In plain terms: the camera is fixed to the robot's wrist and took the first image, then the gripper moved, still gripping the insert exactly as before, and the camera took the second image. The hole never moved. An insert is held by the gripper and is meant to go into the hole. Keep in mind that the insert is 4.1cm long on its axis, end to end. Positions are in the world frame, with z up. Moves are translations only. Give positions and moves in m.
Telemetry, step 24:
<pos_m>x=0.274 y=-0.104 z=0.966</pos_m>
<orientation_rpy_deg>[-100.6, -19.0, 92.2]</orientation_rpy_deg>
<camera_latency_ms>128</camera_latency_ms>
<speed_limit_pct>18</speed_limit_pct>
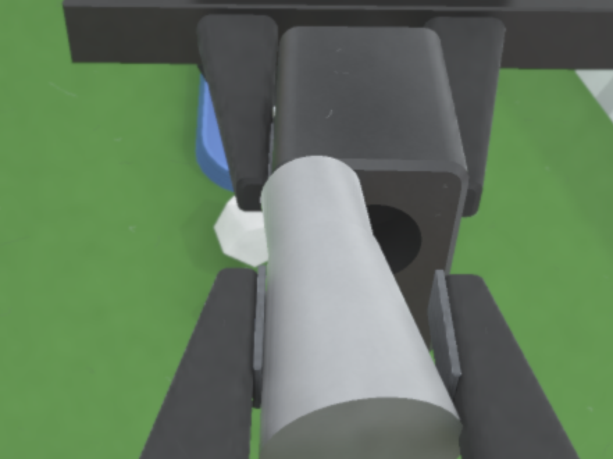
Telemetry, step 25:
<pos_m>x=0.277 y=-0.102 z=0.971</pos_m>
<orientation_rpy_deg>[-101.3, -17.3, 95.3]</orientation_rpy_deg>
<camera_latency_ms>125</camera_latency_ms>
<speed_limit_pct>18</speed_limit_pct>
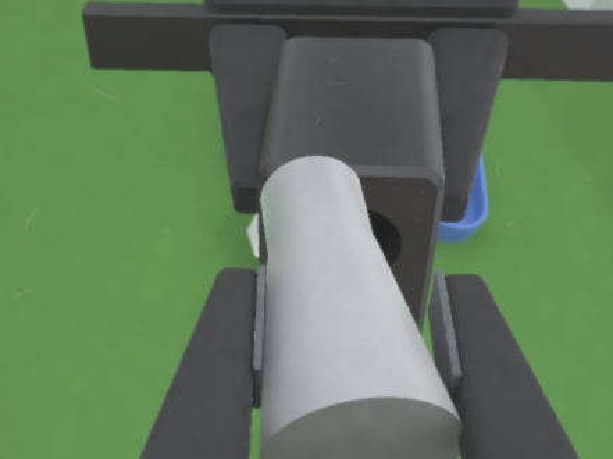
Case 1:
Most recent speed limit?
18%
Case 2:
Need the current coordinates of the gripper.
x=0.277 y=-0.102 z=0.971
